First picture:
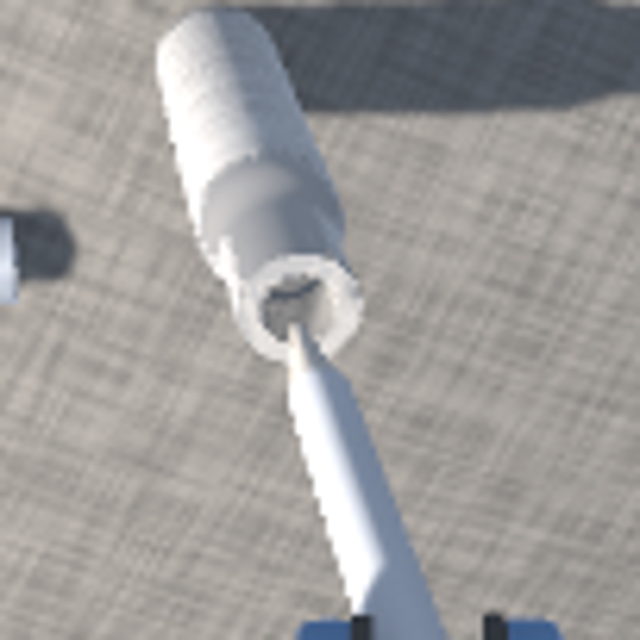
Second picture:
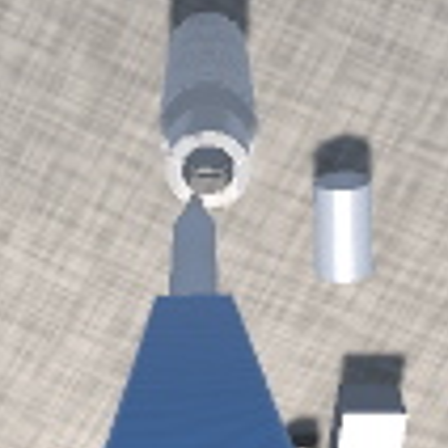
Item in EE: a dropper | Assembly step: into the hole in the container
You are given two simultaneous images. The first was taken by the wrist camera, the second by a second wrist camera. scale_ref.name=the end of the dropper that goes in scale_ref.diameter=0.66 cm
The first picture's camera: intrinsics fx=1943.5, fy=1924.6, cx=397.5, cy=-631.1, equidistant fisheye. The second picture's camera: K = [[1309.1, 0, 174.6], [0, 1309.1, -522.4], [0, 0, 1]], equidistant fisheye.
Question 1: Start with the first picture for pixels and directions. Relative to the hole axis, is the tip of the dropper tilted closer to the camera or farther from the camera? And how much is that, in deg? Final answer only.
Farther, 0.1 degrees
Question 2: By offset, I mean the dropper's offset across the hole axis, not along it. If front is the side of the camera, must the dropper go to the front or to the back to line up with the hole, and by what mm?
To the back, 3 mm.
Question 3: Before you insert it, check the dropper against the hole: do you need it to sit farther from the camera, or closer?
Farther
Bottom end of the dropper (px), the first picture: [298, 327]
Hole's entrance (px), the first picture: [299, 309]
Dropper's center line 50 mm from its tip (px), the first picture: [366, 528]
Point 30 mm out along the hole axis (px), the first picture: [337, 415]
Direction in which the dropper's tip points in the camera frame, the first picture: [-0.19, 0.02, 0.98]
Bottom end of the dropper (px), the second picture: [195, 194]
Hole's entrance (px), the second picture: [208, 170]
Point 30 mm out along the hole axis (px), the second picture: [208, 221]
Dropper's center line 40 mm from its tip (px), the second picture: [193, 273]
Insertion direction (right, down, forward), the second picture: [0.02, 0.19, 0.98]
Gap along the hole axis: 10 mm
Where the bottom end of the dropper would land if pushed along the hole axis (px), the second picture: [195, 177]
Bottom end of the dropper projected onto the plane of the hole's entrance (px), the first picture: [287, 294]
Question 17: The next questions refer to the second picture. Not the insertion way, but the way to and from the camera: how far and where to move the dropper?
2 mm closer to the camera
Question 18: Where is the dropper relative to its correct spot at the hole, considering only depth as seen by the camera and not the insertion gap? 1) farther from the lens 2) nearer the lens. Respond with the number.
1
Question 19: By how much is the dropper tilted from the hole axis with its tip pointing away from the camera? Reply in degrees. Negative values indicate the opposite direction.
-0.2
